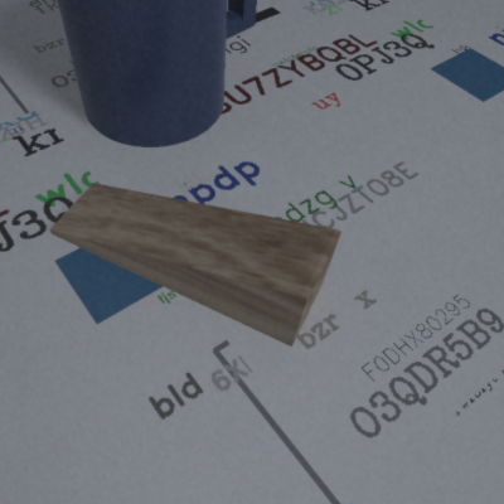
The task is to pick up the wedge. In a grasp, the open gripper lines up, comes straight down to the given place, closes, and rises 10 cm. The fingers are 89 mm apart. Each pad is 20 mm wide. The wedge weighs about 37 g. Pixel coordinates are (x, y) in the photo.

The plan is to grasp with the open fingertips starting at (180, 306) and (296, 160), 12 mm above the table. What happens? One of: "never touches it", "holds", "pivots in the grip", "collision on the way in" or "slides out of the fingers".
holds
